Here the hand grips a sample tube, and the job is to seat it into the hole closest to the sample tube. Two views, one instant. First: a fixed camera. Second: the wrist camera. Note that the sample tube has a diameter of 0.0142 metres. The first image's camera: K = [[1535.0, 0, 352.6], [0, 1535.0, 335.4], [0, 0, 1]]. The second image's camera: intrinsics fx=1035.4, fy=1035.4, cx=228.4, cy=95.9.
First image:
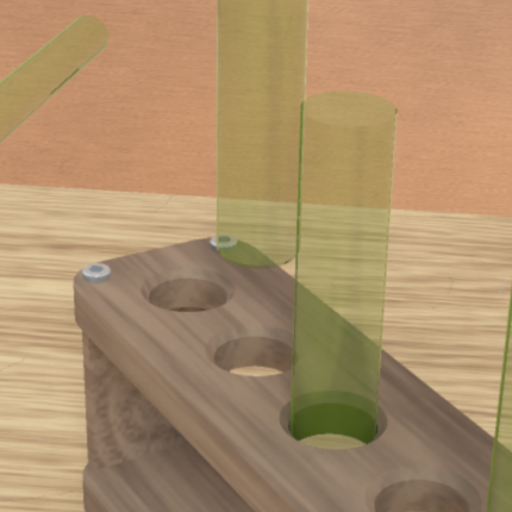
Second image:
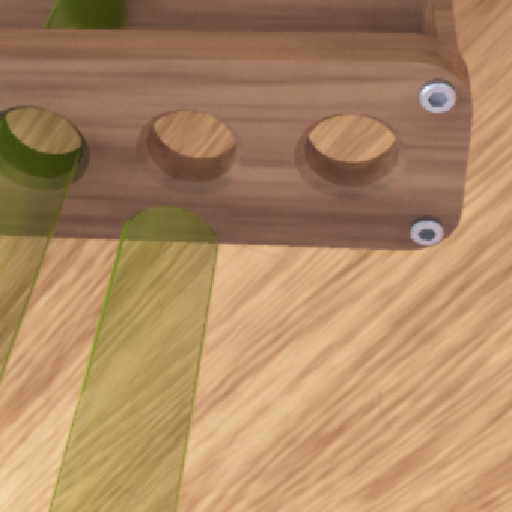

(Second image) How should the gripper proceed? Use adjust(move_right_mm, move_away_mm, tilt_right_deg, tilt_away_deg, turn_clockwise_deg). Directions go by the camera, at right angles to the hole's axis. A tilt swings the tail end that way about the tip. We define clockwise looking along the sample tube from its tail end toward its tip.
adjust(0.2, 0.0, 0, 0, 0)
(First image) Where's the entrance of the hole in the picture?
(255, 349)
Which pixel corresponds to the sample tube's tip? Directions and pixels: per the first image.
(258, 251)
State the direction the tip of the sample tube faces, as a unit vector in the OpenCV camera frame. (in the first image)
[-0.05, 0.87, 0.49]
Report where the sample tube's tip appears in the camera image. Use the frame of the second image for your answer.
(170, 238)
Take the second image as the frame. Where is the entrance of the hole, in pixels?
(190, 153)
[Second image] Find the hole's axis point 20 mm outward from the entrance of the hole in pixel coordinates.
(171, 241)
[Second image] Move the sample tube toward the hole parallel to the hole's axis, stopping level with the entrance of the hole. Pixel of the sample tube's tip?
(189, 153)
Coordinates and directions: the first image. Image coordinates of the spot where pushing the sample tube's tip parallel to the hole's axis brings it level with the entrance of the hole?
(256, 350)
